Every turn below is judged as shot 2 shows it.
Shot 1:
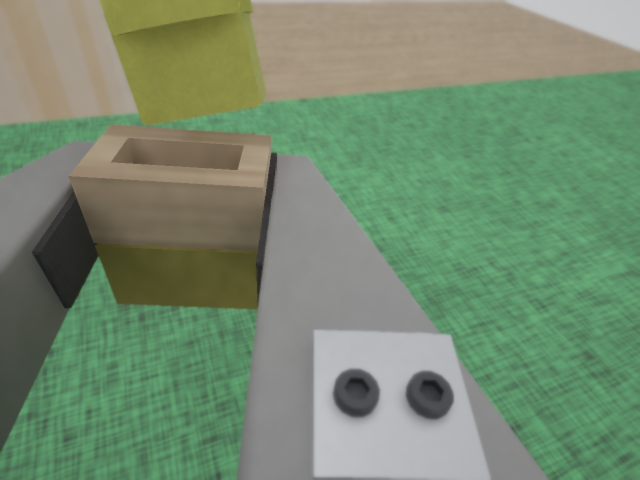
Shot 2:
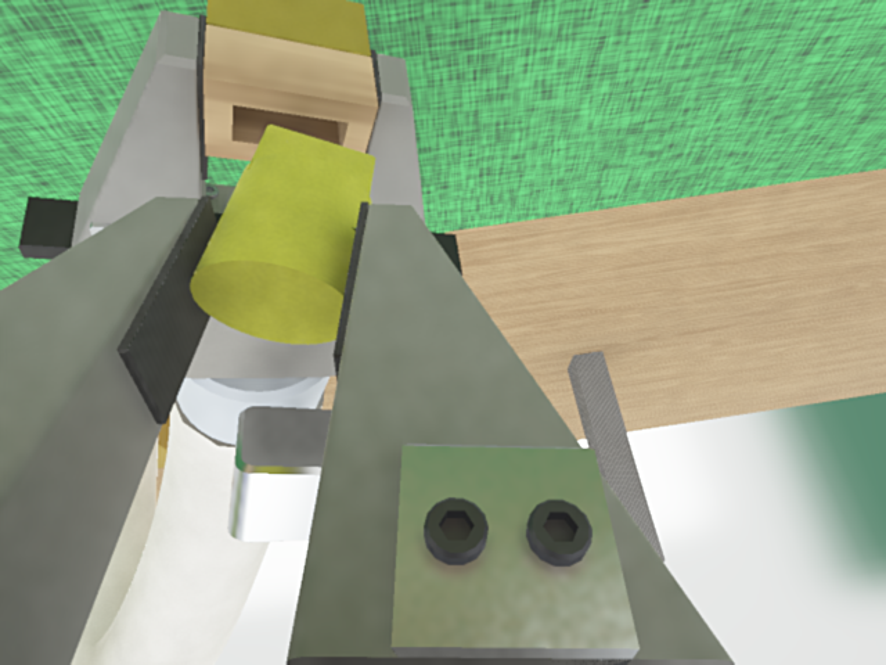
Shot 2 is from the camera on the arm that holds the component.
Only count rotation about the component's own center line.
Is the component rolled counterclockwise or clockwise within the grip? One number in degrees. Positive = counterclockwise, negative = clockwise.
-16

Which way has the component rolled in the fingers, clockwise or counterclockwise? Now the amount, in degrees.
clockwise, 16°

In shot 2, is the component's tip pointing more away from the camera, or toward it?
away
